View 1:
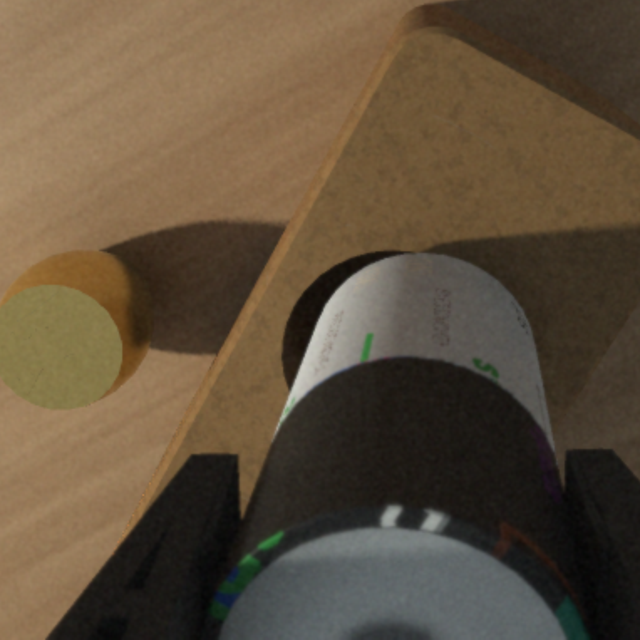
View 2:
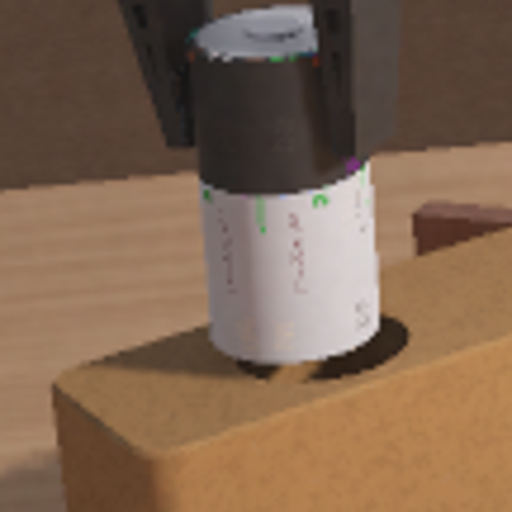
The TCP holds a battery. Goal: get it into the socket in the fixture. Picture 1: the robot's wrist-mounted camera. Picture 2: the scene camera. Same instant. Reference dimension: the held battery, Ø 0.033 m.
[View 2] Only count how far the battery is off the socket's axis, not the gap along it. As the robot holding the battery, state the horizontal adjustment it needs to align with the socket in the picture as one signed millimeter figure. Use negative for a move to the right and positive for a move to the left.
-4.6 mm
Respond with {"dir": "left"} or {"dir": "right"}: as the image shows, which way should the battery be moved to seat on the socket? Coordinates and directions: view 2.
{"dir": "right"}
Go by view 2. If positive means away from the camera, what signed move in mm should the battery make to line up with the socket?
-1.3 mm
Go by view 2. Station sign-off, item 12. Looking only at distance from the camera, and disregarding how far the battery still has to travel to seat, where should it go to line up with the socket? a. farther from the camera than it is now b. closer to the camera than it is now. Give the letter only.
b
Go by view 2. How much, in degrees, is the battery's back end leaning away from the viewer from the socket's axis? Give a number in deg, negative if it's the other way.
-1
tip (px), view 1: [423, 358]
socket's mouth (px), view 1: [393, 357]
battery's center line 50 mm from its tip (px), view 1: [402, 596]
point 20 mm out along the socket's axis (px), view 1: [389, 425]
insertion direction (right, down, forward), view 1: [0.03, -0.19, 0.98]
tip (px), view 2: [296, 328]
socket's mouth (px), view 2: [322, 345]
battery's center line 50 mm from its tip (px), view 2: [277, 86]
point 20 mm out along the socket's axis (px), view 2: [311, 249]
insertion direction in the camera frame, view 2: [0.08, 0.98, 0.19]
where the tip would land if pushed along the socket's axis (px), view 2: [298, 346]
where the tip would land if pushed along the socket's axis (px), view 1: [423, 347]
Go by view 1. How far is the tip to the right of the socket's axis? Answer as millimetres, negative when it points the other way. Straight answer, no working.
4.5
